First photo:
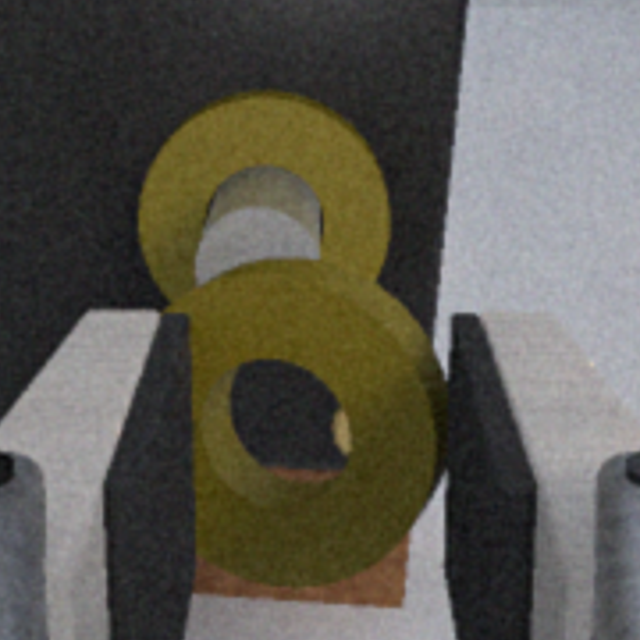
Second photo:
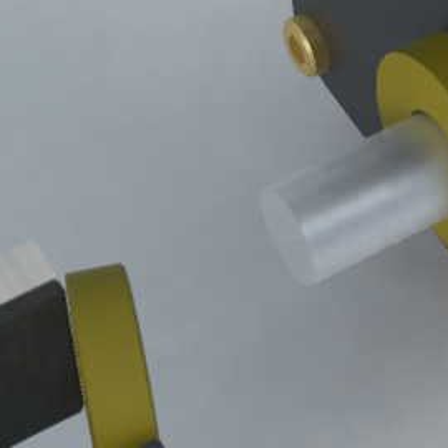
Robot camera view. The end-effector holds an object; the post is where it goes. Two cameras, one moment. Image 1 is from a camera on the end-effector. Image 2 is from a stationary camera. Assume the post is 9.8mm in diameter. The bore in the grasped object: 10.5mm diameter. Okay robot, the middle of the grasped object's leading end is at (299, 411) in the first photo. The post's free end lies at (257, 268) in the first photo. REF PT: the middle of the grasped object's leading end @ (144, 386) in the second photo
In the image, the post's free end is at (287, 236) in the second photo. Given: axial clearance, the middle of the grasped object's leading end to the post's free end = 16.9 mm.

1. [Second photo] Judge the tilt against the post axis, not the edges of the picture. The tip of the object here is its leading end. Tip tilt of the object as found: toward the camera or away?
As found, the tip is tilted 9° toward the camera.
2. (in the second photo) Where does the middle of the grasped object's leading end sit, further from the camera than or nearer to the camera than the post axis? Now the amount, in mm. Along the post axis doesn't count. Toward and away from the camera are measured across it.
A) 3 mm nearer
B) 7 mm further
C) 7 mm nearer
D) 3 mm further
D
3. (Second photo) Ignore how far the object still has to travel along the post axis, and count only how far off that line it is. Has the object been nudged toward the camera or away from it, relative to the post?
Away from it
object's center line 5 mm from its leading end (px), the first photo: (275, 433)
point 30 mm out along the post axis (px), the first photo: (240, 387)
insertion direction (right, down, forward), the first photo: [0.00, -0.31, 0.95]
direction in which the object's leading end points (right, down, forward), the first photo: [0.30, -0.28, 0.91]
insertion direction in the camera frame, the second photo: [0.87, -0.37, 0.34]
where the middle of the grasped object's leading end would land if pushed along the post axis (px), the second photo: (308, 303)
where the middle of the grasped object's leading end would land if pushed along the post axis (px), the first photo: (302, 342)
